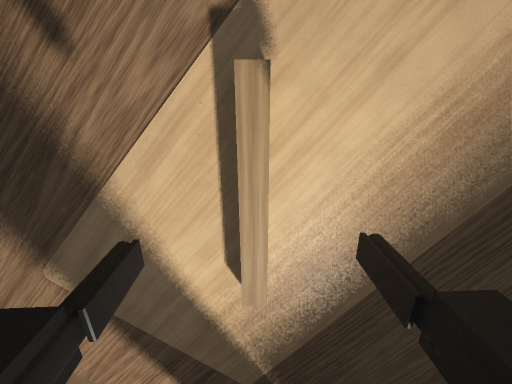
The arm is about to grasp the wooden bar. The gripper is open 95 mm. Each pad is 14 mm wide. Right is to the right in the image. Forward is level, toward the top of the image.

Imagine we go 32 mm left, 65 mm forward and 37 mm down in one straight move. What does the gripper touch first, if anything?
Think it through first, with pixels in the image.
Path of the gripper's tip: (251, 248) to (182, 92)
Height above the table: 67 mm to 30 mm
Nothing is in the way.
Answer: Nothing
